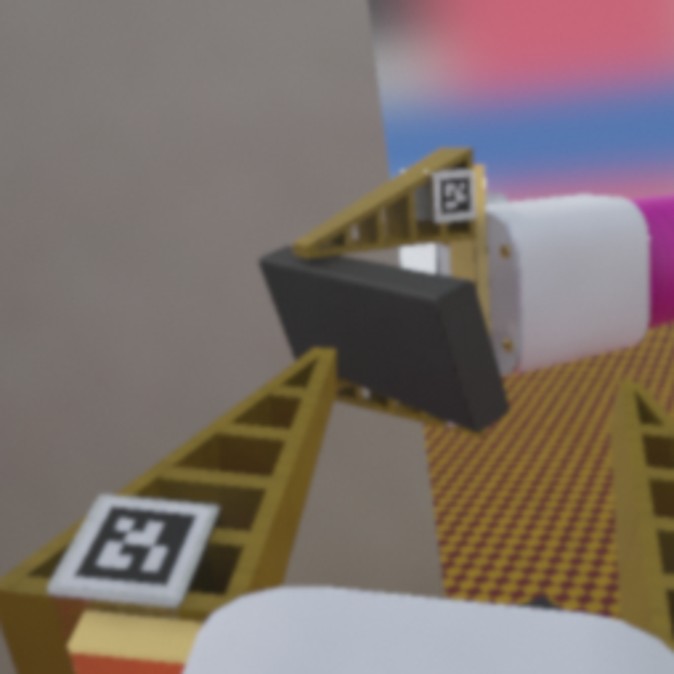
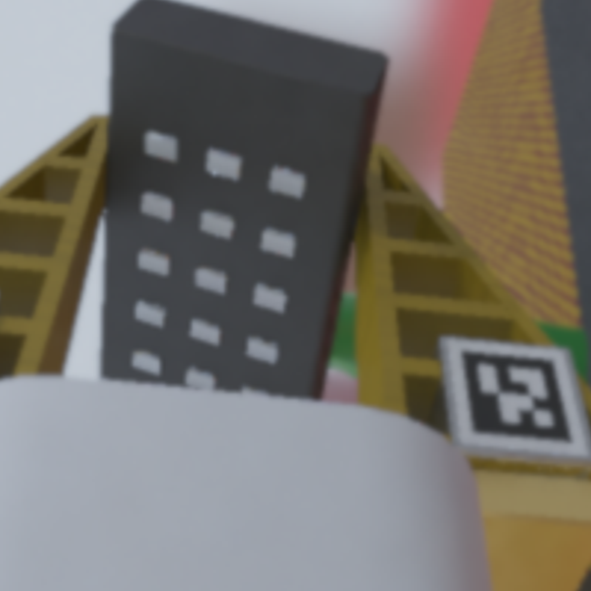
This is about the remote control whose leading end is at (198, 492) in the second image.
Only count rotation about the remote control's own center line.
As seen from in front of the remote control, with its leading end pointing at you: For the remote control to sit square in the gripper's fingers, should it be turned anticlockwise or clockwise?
Clockwise
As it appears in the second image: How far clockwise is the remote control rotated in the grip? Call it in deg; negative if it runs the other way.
+16
